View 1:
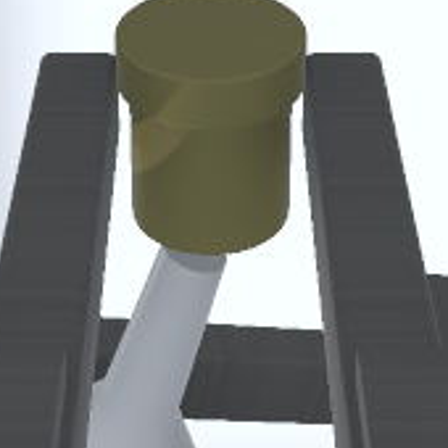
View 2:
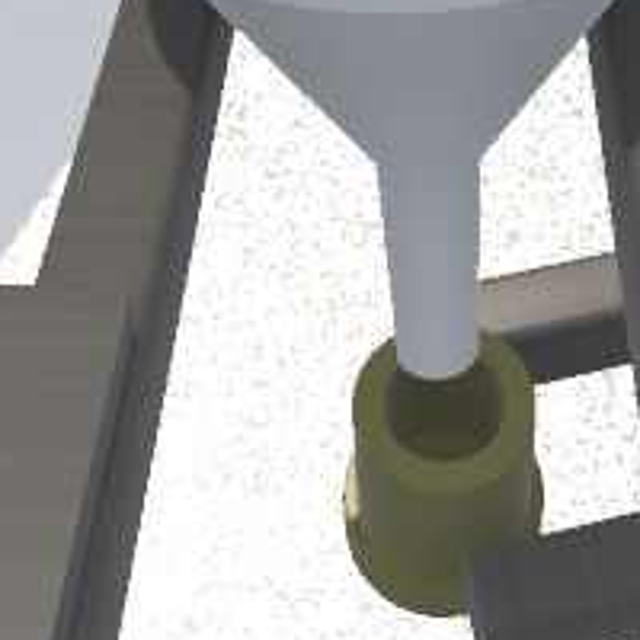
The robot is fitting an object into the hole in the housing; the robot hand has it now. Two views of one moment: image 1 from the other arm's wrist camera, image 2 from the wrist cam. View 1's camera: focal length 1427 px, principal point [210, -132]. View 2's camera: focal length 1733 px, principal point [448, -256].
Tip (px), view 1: [194, 250]
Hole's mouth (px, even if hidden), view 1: [210, 205]
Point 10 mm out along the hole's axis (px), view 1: [210, 272]
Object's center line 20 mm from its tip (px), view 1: [148, 376]
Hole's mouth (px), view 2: [444, 403]
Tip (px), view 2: [437, 350]
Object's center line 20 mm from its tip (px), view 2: [429, 185]
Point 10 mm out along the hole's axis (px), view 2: [444, 349]
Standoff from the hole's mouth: 0.007 m
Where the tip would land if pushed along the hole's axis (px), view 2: [437, 387]
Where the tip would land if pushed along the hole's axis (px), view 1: [194, 204]

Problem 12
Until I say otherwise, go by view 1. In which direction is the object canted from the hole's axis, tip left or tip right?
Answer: Right

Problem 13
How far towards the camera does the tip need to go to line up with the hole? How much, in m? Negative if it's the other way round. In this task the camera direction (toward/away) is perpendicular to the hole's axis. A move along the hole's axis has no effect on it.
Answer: 0.000

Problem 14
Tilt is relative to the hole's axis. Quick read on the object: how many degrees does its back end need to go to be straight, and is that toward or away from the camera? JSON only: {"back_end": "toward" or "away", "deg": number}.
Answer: {"back_end": "away", "deg": 2}

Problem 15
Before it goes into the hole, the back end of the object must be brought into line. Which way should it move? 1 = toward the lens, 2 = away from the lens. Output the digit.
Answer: 2

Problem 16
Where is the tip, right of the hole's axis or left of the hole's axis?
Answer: Left

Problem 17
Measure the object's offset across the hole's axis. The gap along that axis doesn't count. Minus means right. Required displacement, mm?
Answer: -2 mm
